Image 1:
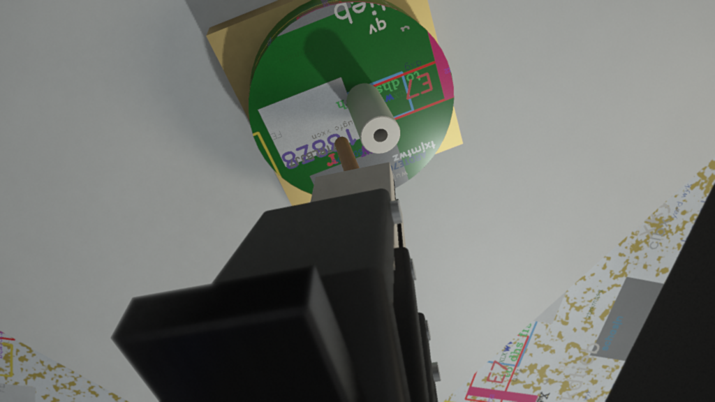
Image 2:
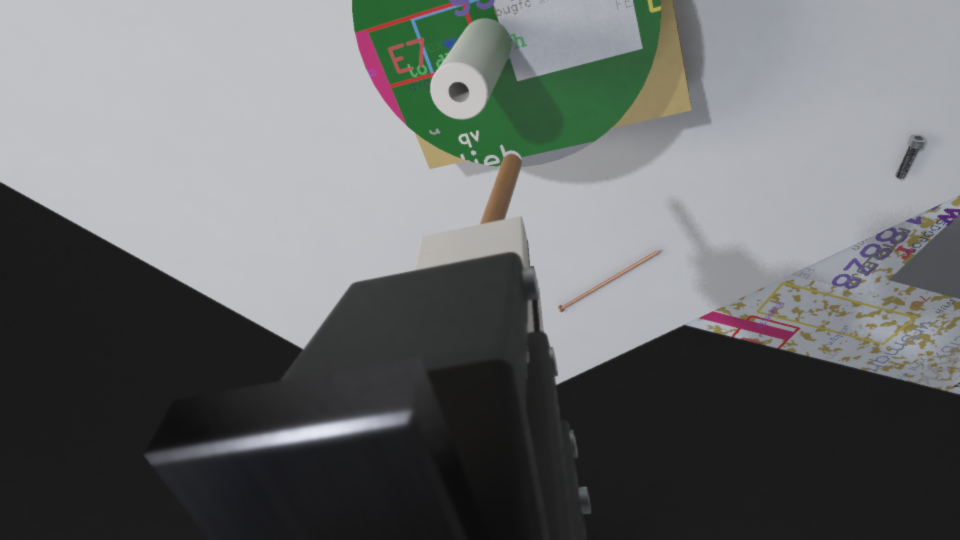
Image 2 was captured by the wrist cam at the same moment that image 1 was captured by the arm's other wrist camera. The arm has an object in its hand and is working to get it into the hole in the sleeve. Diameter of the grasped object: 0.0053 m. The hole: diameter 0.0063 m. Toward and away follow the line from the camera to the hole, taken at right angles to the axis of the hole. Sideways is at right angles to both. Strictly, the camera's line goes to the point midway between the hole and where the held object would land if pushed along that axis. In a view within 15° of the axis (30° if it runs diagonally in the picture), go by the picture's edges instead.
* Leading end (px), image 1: (341, 143)
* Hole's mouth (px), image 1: (380, 135)
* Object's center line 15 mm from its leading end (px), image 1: (347, 159)
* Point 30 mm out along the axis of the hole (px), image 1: (396, 167)
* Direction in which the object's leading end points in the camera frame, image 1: [-0.17, -0.47, 0.86]
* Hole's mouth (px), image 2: (458, 92)
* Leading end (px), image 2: (512, 162)
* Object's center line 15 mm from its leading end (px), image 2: (502, 192)
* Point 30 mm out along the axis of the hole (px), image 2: (433, 136)
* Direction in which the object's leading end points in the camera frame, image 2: [0.21, -0.62, 0.76]
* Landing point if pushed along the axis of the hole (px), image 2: (524, 125)
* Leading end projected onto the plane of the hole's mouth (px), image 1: (334, 118)
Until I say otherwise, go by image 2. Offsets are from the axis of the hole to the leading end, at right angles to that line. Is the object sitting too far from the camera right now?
Yes
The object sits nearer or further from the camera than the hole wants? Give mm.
Further, 0.7 mm.
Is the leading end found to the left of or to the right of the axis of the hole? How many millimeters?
21.6 mm right
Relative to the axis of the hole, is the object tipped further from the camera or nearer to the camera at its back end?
Further
